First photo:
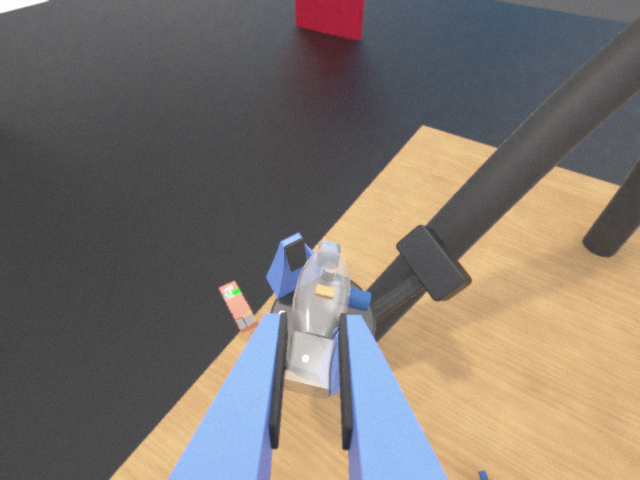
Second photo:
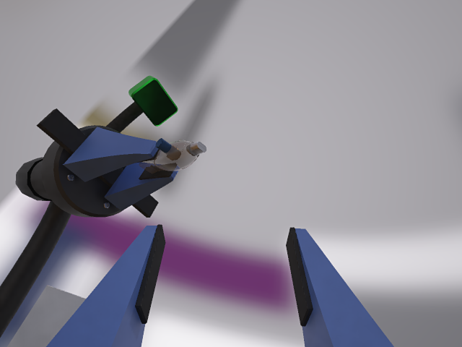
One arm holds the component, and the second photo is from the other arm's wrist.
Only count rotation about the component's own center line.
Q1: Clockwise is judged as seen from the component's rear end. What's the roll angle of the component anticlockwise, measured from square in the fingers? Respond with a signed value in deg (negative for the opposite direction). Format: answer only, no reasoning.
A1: -11
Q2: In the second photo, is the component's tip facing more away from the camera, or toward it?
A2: Toward
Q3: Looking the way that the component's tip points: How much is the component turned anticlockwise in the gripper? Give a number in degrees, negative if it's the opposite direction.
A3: -11
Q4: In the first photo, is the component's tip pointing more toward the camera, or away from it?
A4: Away
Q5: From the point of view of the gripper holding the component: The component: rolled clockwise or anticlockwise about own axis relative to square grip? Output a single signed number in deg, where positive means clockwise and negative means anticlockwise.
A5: 11
